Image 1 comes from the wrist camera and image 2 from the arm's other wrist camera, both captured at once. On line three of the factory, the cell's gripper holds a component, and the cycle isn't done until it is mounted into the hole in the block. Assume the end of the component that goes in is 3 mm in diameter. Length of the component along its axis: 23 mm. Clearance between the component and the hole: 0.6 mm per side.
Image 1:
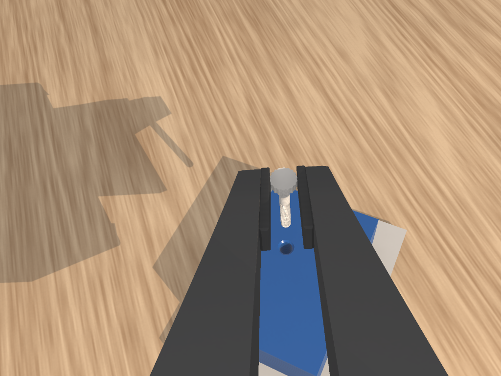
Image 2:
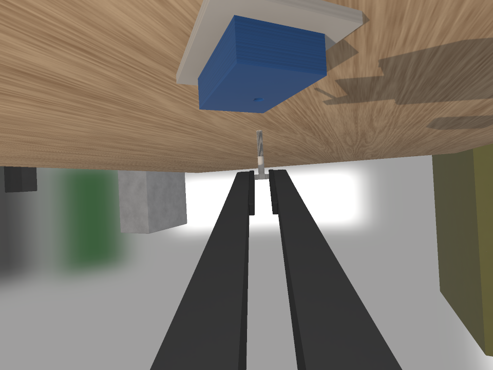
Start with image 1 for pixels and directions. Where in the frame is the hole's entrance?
[285, 247]
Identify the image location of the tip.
[285, 223]
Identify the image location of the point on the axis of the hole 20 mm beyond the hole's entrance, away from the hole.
[284, 215]
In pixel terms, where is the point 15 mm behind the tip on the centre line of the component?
[284, 195]
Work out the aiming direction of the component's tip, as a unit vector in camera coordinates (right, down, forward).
[0.09, 0.56, 0.83]
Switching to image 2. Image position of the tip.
[259, 130]
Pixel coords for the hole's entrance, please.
[258, 99]
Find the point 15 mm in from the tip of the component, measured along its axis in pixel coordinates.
[260, 162]
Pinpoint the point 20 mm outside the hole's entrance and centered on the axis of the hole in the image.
[260, 141]
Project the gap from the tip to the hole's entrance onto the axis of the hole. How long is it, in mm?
14.7 mm
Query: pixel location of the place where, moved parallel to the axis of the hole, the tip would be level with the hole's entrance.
[257, 100]
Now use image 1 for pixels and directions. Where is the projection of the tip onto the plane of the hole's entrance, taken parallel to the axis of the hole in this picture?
[287, 246]
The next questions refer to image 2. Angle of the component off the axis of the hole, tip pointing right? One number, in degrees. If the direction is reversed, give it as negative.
0
